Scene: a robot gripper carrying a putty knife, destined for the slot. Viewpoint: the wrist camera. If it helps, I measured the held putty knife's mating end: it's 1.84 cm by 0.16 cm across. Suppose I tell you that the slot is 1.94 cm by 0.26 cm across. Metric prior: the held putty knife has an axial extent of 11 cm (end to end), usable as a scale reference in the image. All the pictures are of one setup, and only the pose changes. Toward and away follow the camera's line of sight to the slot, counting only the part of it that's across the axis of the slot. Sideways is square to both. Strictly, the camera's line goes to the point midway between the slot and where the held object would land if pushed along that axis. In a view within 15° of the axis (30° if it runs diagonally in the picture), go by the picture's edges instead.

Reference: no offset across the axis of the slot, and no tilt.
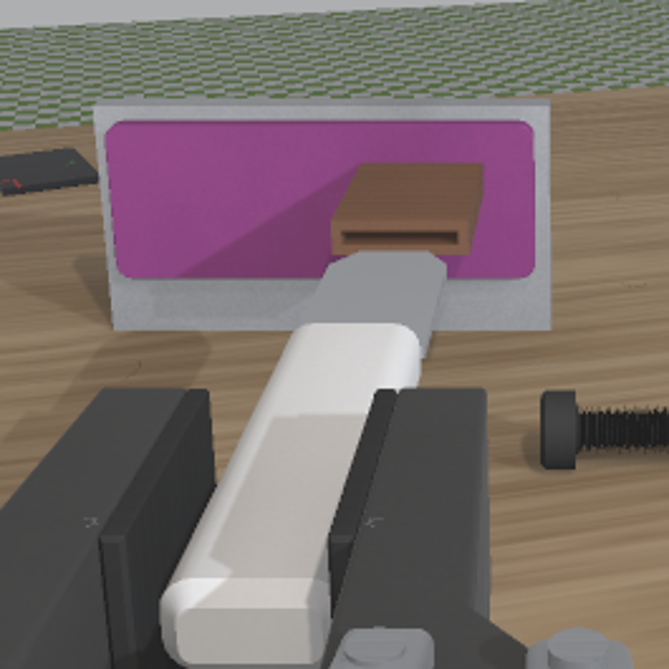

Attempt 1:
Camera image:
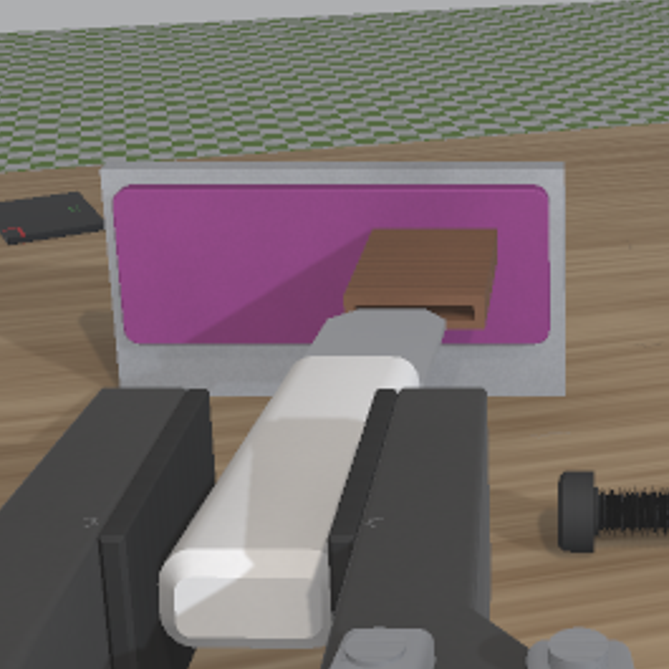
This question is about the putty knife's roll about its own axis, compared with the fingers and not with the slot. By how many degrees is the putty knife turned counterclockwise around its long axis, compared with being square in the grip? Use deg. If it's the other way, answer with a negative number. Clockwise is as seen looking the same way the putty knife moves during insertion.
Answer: 0

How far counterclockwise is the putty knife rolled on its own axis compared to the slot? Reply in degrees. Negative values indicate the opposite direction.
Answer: 0

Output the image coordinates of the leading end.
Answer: (392, 311)

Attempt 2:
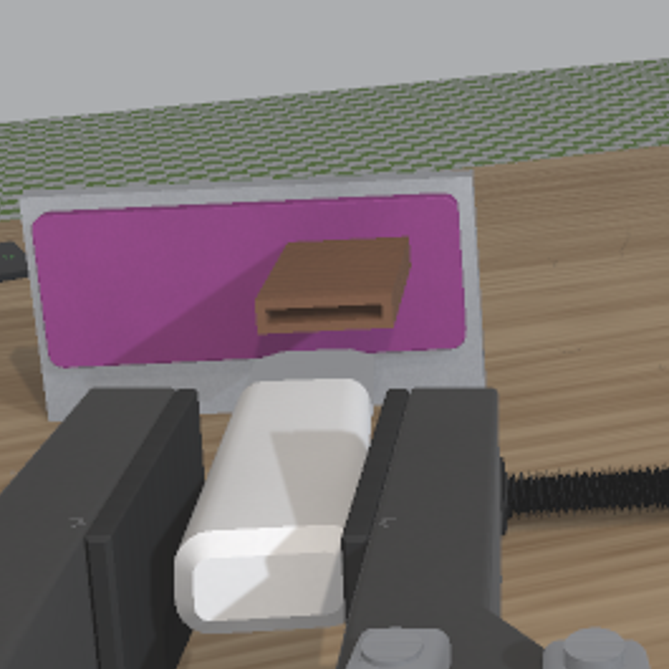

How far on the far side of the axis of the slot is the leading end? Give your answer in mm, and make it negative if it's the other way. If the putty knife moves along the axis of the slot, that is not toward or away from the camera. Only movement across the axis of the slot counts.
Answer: 3.2

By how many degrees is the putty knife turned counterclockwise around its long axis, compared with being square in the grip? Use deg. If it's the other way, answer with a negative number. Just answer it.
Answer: 1

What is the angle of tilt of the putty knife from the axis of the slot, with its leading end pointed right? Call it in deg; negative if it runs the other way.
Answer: -2

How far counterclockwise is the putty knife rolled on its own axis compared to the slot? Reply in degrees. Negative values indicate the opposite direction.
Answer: -2

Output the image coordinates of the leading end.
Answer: (317, 352)

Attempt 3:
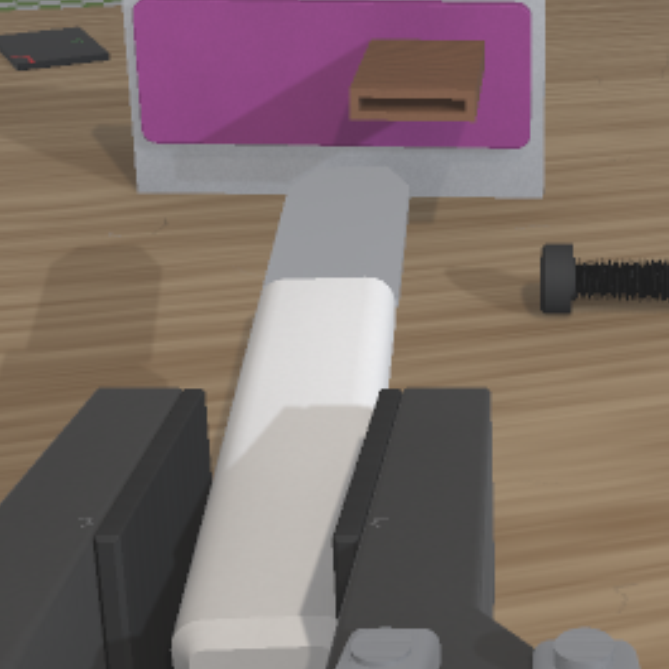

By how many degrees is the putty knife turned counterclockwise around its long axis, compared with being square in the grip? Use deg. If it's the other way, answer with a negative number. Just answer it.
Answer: 0

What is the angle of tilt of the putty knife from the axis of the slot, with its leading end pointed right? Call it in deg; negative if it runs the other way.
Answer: -4

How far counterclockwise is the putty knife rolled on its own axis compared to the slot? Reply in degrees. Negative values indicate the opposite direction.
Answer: 1

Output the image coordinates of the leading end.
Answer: (353, 169)
